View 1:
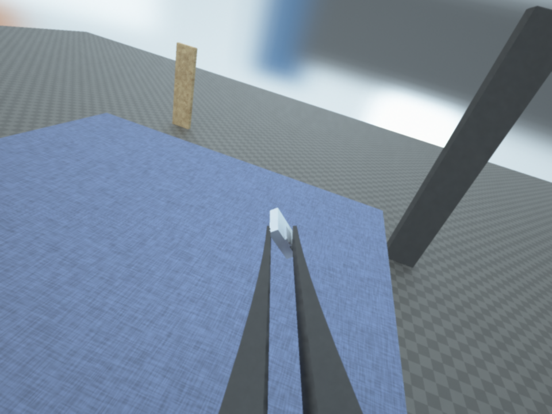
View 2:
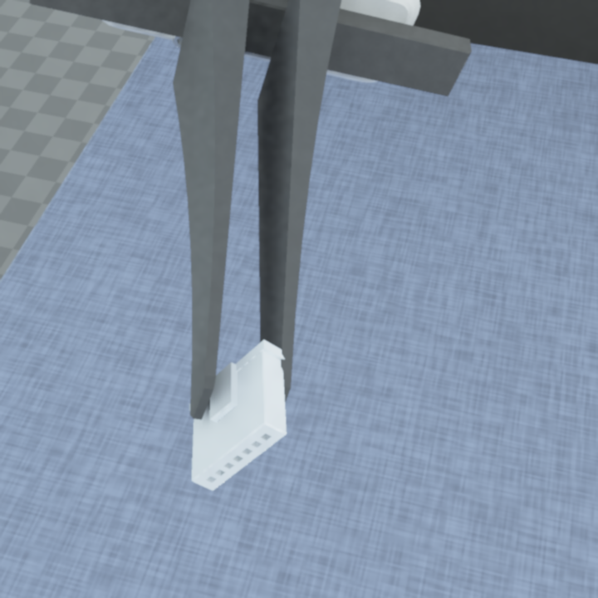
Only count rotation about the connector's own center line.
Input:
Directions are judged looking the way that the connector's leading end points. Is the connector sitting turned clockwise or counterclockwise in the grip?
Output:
counterclockwise

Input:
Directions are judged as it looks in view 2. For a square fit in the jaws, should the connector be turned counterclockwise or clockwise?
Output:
counterclockwise
